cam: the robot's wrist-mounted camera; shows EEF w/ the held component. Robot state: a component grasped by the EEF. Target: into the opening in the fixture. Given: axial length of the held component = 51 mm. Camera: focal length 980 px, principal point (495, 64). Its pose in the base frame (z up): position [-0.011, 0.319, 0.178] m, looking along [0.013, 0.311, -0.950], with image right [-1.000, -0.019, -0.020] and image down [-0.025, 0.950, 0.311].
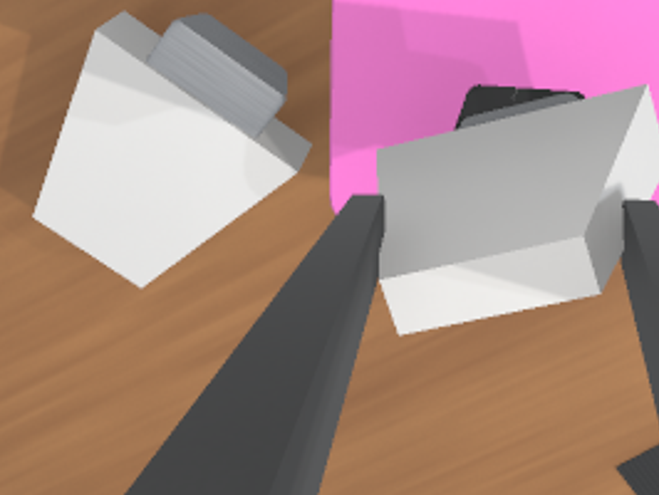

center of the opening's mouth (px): (525, 119)
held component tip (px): (525, 134)
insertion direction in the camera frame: [0.02, -0.31, 0.95]
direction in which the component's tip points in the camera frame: [0.11, -0.27, 0.95]
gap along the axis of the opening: 6.7 mm
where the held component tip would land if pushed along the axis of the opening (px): (525, 119)
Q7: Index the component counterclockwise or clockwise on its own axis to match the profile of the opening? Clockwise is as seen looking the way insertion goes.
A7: clockwise
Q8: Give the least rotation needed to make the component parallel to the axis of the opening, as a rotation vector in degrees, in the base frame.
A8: [-2, -5, 0]
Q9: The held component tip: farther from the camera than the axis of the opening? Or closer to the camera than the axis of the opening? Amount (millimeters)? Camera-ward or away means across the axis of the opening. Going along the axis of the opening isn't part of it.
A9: 0.0 mm
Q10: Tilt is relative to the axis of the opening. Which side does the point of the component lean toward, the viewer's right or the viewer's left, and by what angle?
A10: The viewer's right, 5°
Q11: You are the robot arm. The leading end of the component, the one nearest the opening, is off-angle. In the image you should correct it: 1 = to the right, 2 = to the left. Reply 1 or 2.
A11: 2
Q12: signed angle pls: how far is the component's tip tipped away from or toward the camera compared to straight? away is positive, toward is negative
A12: +2°
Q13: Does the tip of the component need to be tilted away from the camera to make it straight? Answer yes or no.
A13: no
